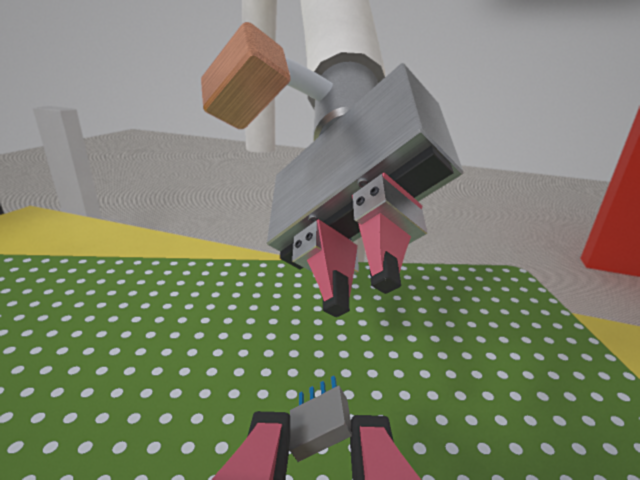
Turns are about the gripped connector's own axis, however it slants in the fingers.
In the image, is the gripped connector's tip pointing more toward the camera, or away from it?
away

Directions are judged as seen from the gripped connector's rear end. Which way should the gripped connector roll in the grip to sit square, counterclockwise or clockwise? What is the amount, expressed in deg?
clockwise, 30°
